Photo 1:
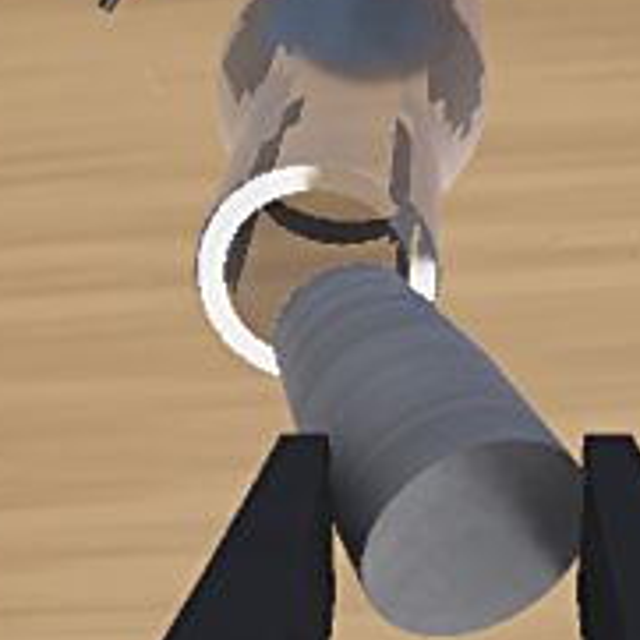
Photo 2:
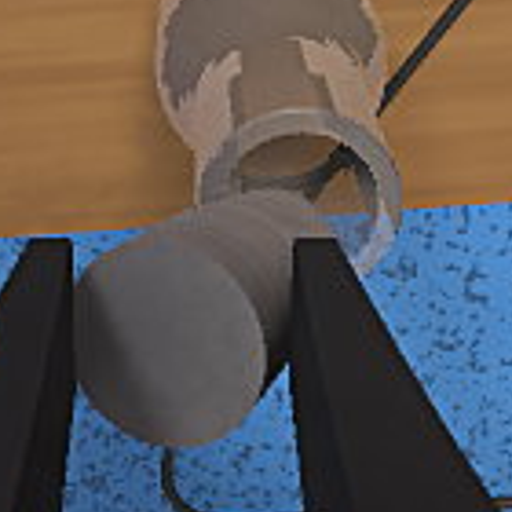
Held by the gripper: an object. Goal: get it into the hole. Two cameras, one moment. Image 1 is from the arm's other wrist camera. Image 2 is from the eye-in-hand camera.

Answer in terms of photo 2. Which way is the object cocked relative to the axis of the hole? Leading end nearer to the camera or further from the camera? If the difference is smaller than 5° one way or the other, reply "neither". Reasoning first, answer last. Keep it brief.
Leading end at (274, 251)
20 mm back along its center line: (201, 312)
If it were straight, that would be at (288, 345)
The difference has a component of 38.6 px nearer to the camera
At about 10.32 px/mm, that's 38.6 / 10.32 = 3.7 mm
Its tail end leans asin(3.7 / 20) = 11° that way, so its leading end points further from the camera
So: Further
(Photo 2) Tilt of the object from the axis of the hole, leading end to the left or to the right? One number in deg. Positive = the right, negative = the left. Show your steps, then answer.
Leading end at (274, 251)
20 mm back along its center line: (201, 312)
If it were straight, that would be at (288, 345)
The difference has a component of 79.8 px to the left
At about 11.48 px/mm, that's 79.8 / 11.48 = 7.0 mm
Its tail end leans asin(7.0 / 20) = 20° that way, so its leading end points to the right
So: 20
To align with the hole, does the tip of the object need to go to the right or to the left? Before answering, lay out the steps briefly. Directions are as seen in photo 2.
Leading end at (274, 251), hole at (300, 207)
Gap along the axis ≈ 11.3 mm
Pushed straight in, it lands at (268, 209)
Its miss has a component of 31.7 px to the left
Scale that way ≈ 9.23 px/mm
Offset = 31.7 / 9.23 = 3.4 mm
So: Right
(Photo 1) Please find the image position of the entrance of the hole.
(316, 277)
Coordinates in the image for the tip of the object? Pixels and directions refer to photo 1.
(346, 330)
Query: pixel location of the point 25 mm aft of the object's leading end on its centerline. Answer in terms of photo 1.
(459, 509)
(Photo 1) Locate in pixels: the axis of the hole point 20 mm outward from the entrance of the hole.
(297, 382)
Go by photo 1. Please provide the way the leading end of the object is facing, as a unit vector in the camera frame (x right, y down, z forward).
[-0.38, -0.52, 0.77]
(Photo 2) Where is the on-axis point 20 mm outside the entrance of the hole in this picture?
(316, 287)
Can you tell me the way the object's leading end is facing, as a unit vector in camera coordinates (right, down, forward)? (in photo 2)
[0.38, -0.19, 0.90]
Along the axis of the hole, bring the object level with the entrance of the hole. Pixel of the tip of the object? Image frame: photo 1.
(354, 274)
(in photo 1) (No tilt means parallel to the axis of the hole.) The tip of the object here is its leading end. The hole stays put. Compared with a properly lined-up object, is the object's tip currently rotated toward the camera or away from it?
The tip is rotated 3° toward the camera.
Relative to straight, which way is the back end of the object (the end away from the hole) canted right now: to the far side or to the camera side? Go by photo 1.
Far side
